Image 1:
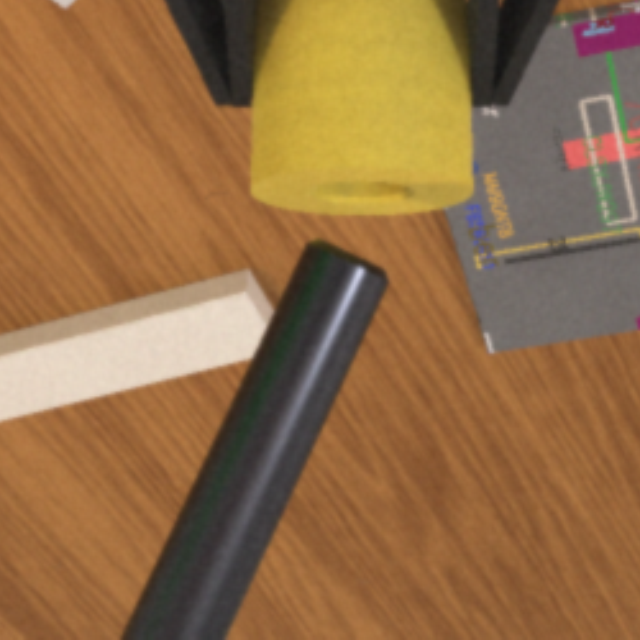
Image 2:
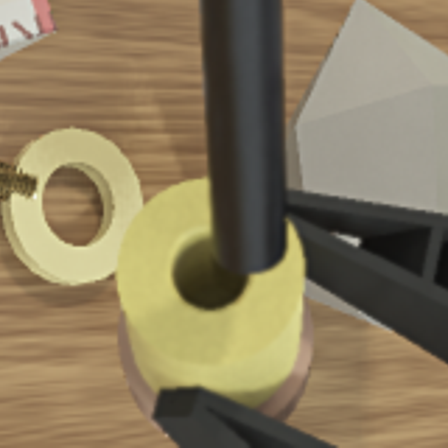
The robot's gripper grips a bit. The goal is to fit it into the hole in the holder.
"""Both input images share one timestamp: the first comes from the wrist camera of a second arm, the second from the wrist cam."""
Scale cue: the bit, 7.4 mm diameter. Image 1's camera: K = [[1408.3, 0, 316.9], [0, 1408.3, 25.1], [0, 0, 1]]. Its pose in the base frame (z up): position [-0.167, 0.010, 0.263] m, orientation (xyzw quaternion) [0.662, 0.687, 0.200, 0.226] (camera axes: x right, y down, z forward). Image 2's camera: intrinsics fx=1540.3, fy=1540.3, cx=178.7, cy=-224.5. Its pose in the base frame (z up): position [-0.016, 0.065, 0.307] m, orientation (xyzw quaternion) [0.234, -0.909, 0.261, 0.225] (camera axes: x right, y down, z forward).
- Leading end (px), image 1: x=351, y=253
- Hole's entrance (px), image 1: x=361, y=192
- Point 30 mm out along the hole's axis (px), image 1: x=362, y=578
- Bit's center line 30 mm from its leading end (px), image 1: x=184, y=613
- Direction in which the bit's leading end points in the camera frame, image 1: [0.43, -0.89, 0.15]
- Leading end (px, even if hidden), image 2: x=249, y=251
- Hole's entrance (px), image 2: x=210, y=268
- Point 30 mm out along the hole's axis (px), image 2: x=200, y=151
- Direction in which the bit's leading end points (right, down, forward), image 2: [0.05, 0.89, 0.46]
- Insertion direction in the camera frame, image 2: [0.04, 0.59, 0.81]
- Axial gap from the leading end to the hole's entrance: 6 mm
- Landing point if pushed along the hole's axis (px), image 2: x=250, y=271
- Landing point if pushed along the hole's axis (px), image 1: x=351, y=182
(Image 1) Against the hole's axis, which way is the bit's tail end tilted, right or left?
Left
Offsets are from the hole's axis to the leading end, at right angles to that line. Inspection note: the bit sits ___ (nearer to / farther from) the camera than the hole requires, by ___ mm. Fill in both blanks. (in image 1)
Nearer to, 4 mm
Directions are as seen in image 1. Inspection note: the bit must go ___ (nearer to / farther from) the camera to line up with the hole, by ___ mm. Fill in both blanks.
Farther from, 4 mm
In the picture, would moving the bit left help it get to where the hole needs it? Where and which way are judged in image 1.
No
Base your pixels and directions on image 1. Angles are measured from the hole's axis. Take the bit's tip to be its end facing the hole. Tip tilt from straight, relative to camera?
9° toward the camera.
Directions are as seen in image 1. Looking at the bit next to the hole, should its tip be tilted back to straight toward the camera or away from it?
Its tip should be tilted back away from the camera.
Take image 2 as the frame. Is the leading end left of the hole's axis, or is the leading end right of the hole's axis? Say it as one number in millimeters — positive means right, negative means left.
4
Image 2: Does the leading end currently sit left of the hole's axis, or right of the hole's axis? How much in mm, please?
Right, 4 mm
